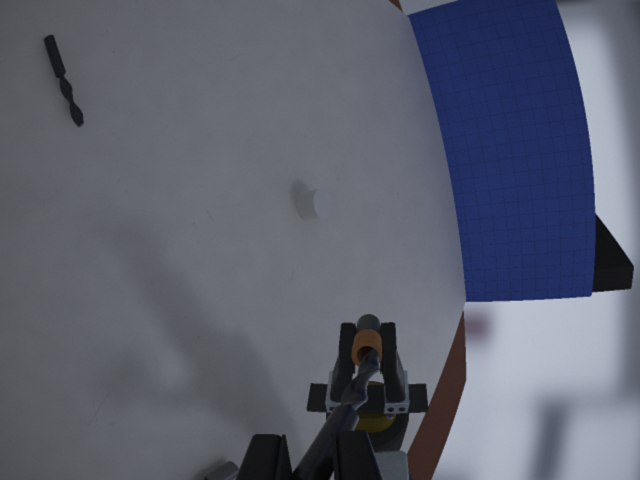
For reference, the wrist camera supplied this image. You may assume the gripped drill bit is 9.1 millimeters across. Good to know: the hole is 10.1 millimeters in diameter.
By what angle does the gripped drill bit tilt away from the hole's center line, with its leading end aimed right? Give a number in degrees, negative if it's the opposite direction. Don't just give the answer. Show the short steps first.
Leading end at [374, 357]
50 mm back along its center line: [339, 425]
If it were straight, that would be at [374, 417]
The difference has a component of 33.9 px left
At about 3.32 px/mm, that's 33.9 / 3.32 = 10.2 mm
Its tail end leans asin(10.2 / 50) = 12° that way, so its leading end points right
Answer: 12
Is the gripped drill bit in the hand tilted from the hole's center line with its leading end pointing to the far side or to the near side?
Near side
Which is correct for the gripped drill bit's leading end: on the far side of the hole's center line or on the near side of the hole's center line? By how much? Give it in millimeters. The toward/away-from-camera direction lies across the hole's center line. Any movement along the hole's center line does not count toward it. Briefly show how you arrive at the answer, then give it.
Leading end at [374, 357], hole at [366, 355]
Gap along the axis ≈ 17.3 mm
Pushed straight in, it lands at [374, 344]
Its miss has a component of 10.7 px to the near side
Scale that way ≈ 1.85 px/mm
Offset = 10.7 / 1.85 = 5.8 mm
Answer: Near side, 5.8 mm
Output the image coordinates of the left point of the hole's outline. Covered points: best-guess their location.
[356, 355]
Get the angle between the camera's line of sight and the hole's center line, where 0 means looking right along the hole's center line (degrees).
22°
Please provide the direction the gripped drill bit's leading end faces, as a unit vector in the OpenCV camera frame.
[0.36, -0.07, 0.93]
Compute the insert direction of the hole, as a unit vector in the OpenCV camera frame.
[0.16, 0.02, 0.99]
